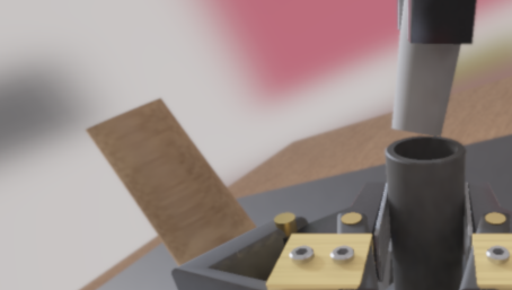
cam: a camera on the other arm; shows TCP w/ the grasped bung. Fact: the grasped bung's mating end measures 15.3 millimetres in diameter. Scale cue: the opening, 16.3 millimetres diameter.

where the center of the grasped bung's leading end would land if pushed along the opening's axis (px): (416, 142)
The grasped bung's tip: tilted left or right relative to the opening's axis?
left
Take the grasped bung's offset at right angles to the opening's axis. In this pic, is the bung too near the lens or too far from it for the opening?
Too far
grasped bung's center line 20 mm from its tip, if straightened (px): (414, 50)
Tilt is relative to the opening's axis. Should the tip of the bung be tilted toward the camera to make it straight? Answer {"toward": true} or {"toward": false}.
{"toward": false}
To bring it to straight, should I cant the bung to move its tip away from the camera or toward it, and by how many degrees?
Tip away from the camera, 16°
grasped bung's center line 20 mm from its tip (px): (428, 51)
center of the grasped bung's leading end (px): (416, 131)
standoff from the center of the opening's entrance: 2.8 mm
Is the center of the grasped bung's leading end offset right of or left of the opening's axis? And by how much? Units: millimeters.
left, 2.2 mm
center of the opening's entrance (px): (425, 148)
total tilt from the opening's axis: 19°
